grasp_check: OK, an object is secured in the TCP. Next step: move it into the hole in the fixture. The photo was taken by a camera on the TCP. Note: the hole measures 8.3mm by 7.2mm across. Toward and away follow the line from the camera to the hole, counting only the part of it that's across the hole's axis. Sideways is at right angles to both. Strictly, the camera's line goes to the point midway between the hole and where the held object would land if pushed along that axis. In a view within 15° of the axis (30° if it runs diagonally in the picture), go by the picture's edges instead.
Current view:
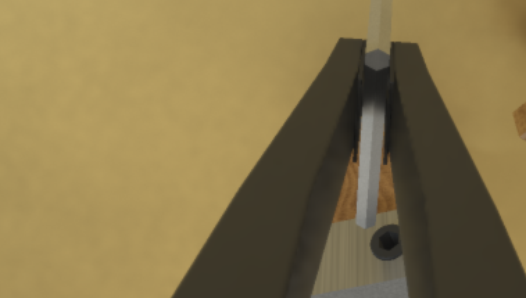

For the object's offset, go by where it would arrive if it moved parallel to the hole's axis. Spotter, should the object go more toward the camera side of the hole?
Yes
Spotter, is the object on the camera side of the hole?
No
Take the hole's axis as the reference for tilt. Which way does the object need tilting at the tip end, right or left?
Right
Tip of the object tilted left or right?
Left
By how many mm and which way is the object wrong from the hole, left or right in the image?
4.2 mm left
